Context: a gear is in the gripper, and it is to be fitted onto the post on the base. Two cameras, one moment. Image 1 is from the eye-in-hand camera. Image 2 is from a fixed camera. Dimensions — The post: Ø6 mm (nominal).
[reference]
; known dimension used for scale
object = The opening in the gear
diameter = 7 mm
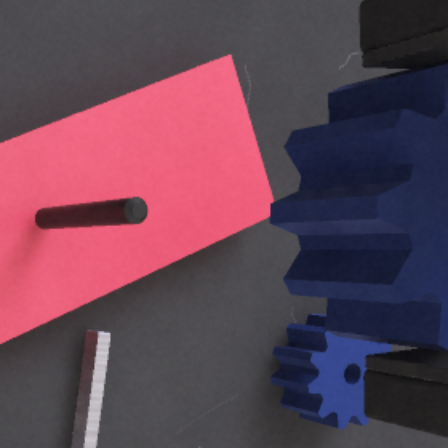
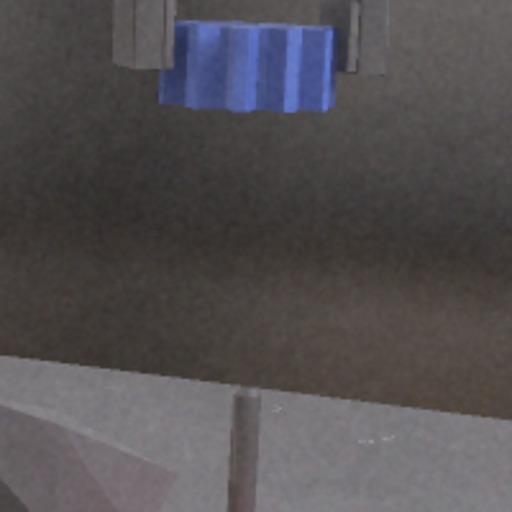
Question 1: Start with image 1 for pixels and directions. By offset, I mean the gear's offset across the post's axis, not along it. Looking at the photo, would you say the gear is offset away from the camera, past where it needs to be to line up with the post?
No
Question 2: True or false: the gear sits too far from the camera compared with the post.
False
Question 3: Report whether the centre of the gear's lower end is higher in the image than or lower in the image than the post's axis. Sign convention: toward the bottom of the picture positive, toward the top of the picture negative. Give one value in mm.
3.2
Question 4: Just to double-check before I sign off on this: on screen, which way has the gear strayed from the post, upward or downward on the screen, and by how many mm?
Downward, 3.2 mm
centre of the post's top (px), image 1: [139, 210]
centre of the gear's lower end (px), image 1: [375, 212]
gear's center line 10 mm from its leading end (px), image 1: [445, 208]
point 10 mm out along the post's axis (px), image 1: [167, 207]
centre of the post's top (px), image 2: [247, 387]
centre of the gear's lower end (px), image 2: [245, 104]
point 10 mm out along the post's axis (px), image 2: [249, 341]
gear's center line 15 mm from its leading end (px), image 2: [248, 30]
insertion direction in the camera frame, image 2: [-0.03, 0.98, 0.20]
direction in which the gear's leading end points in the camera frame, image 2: [-0.03, 0.98, 0.20]
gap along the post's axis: 59.2 mm
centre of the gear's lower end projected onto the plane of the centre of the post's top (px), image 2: [231, 386]
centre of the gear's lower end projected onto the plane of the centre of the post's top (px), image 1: [134, 225]
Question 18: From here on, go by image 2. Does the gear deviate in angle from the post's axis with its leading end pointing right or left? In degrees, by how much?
0 degrees
